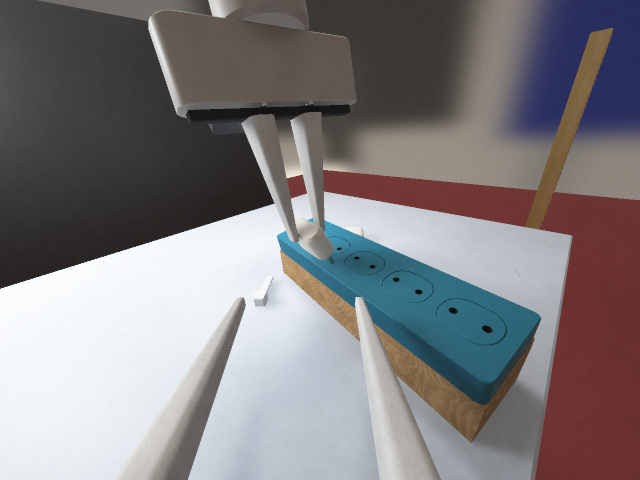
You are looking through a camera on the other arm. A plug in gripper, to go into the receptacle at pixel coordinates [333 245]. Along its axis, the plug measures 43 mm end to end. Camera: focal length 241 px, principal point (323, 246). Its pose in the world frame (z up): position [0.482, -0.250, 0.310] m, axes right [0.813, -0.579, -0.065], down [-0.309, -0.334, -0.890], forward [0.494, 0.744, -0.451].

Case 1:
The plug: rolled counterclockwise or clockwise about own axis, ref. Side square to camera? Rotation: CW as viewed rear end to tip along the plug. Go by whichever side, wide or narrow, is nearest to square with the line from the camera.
counterclockwise
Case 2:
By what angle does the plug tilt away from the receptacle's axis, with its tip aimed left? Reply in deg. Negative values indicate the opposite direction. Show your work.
Tip at (325, 258)
30 mm back along its center line: (310, 237)
If it were straight, that would be at (319, 228)
The difference has a component of 10.0 px left
At about 1.22 px/mm, that's 10.0 / 1.22 = 8.2 mm
Its rear end leans asin(8.2 / 30) = 16° that way, so its tip points right
So: -16
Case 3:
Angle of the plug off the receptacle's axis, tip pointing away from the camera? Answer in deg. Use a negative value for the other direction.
15
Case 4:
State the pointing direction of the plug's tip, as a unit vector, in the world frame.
[0.50, 0.08, -0.86]
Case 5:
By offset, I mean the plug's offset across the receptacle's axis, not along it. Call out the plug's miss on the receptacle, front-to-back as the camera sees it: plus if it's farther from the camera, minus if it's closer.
-20.8 mm
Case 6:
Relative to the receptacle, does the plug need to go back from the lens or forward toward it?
Back from the lens, 20.8 mm.
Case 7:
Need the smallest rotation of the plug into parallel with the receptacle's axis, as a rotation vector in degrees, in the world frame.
[-5, 21, -1]
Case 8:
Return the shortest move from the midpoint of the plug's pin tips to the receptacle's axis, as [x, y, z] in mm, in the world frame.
[18.5, 13.1, 2.9]
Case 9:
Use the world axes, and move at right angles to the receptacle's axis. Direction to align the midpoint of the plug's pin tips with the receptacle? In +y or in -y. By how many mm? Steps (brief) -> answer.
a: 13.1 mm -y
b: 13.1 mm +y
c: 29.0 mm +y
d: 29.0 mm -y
Move right ≈ 9.4 mm, along [0.85, -0.51, 0.13]
Move away from the camera ≈ 20.8 mm, along [0.51, 0.86, 0.08]
y: 9.4 × -0.51 + 20.8 × 0.86 = 13.1 mm
So: b
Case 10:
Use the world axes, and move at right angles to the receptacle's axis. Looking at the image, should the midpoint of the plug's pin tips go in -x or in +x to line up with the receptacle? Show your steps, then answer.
Move right ≈ 9.4 mm, along [0.85, -0.51, 0.13]
Move away from the camera ≈ 20.8 mm, along [0.51, 0.86, 0.08]
x: 9.4 × 0.85 + 20.8 × 0.51 = 18.6 mm
So: +x
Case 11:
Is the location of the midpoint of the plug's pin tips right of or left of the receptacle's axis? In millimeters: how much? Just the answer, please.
left, 9.4 mm
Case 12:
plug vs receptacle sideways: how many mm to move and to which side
9.4 mm, right
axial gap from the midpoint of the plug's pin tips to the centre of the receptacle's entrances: 1.4 mm
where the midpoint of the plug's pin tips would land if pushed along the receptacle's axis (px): (325, 259)
